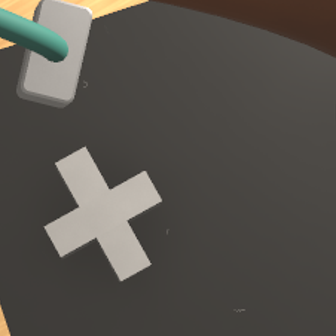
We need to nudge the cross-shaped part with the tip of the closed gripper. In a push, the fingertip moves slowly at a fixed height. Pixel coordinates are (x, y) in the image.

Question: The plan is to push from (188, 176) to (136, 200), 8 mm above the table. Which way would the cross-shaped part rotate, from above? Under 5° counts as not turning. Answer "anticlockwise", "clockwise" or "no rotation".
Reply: no rotation
